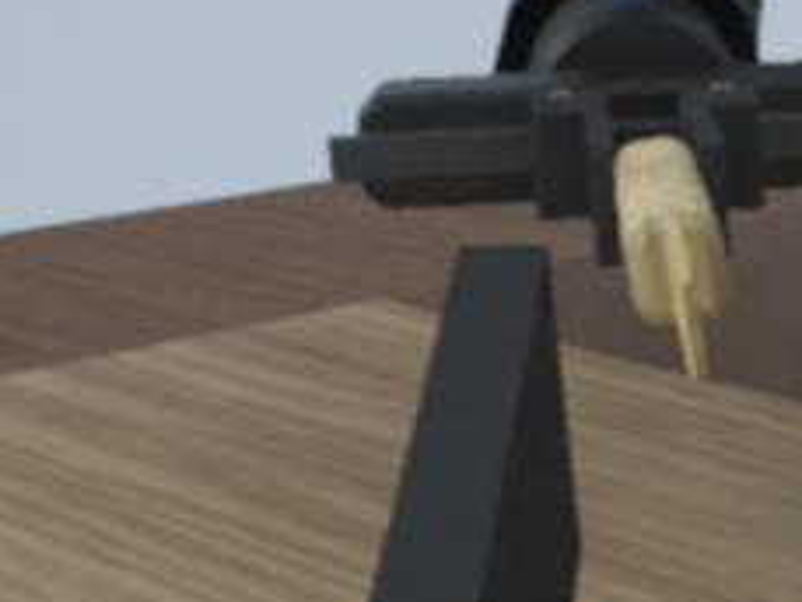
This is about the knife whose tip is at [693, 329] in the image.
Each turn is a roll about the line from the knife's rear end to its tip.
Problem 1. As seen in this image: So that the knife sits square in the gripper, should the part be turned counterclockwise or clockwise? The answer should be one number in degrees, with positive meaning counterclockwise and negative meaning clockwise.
-6
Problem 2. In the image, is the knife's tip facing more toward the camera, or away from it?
Toward
